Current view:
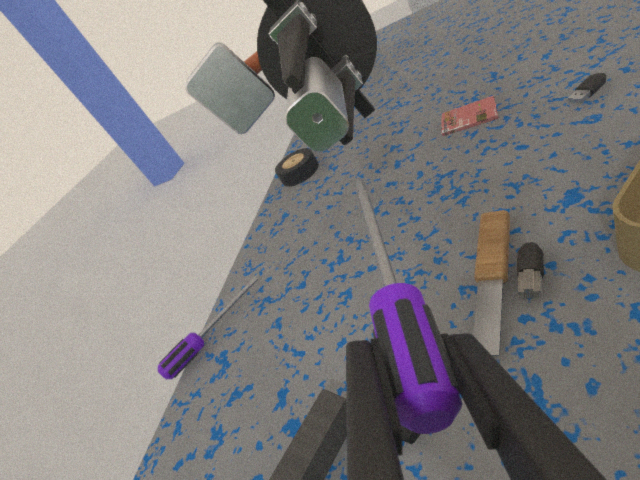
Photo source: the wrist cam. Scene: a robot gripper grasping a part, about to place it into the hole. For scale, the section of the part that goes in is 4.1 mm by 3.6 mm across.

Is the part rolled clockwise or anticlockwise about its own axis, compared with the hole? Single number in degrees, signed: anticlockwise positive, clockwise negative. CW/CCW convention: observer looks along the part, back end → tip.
-15
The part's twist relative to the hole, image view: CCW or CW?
CW
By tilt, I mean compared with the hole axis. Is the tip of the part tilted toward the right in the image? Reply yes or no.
no
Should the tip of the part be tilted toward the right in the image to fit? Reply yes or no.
yes
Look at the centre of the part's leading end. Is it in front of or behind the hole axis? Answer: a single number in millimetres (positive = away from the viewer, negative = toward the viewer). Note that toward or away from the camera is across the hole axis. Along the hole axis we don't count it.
21.5
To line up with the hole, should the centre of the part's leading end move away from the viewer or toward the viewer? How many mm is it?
21.5 mm toward
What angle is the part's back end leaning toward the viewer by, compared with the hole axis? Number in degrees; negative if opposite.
1
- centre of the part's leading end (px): [359, 182]
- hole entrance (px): [317, 118]
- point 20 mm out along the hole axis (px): [317, 137]
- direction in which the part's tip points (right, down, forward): [-0.09, -0.60, 0.79]
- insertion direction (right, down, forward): [-0.03, -0.62, 0.79]
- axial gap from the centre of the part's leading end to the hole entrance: 23.8 mm
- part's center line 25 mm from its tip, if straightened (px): [365, 215]
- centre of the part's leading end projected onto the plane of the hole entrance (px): [355, 156]
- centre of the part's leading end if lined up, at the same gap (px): [317, 141]
